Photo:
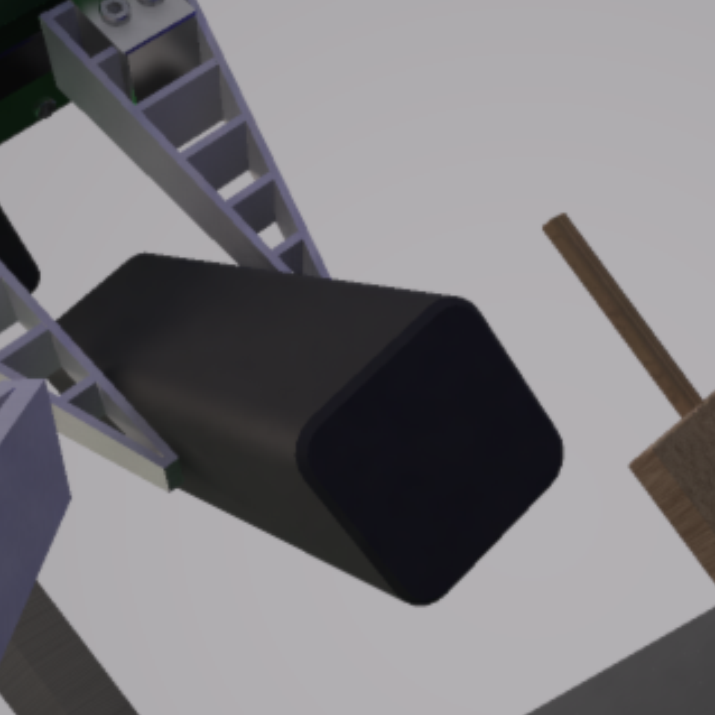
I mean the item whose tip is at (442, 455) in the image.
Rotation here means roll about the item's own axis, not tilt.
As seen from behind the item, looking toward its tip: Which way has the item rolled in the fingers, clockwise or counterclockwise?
Clockwise
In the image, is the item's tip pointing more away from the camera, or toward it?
Toward
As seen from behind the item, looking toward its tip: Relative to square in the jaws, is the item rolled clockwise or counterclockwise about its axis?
Clockwise
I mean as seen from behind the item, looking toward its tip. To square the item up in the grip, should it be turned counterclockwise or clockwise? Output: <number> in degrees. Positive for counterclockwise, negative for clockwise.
6
